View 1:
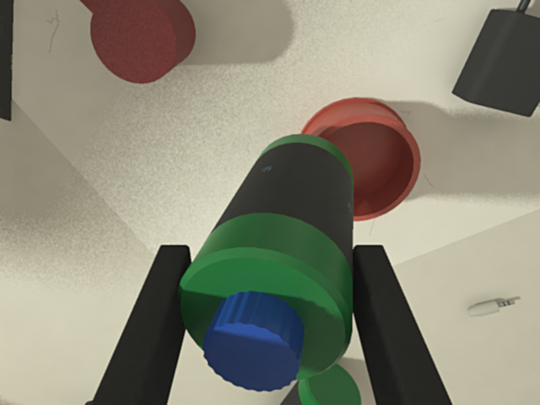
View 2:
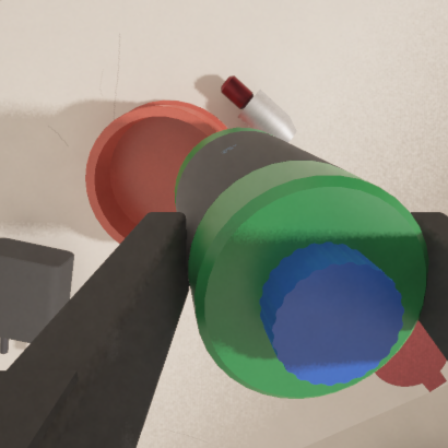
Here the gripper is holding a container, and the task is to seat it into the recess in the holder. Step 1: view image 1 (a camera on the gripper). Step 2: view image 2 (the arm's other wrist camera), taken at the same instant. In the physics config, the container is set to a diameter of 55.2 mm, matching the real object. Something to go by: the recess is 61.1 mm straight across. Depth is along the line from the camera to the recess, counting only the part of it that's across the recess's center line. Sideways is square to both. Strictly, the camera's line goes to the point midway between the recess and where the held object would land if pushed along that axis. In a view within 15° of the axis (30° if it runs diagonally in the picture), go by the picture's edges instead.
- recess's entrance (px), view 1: [360, 172]
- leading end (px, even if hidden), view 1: [302, 180]
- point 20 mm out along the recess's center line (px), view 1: [368, 188]
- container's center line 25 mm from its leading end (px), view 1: [296, 202]
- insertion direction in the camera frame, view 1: [0.00, -0.50, 0.87]
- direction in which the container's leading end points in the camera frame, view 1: [0.20, -0.47, 0.86]
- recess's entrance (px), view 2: [163, 187]
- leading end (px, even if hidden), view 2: [240, 194]
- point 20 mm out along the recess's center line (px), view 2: [154, 196]
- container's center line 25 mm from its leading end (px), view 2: [251, 209]
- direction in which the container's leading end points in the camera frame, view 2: [-0.20, -0.36, 0.91]
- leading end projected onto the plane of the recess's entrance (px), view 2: [241, 189]
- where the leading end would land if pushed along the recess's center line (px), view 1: [301, 171]

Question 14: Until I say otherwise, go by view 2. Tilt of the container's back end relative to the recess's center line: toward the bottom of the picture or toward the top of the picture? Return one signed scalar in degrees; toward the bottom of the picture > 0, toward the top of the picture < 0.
2

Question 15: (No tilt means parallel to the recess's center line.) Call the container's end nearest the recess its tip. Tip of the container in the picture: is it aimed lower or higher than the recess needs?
higher

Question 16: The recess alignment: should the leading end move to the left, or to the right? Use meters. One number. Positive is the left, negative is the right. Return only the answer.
0.0348

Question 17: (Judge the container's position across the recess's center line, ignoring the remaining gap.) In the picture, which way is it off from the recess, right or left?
right

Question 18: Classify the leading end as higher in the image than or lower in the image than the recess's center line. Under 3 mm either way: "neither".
neither

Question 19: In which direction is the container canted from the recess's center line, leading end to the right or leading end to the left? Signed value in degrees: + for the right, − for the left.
-12

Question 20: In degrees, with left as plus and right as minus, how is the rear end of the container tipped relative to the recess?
-12°

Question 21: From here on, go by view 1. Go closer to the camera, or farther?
Farther.

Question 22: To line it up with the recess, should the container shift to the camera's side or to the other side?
the other side
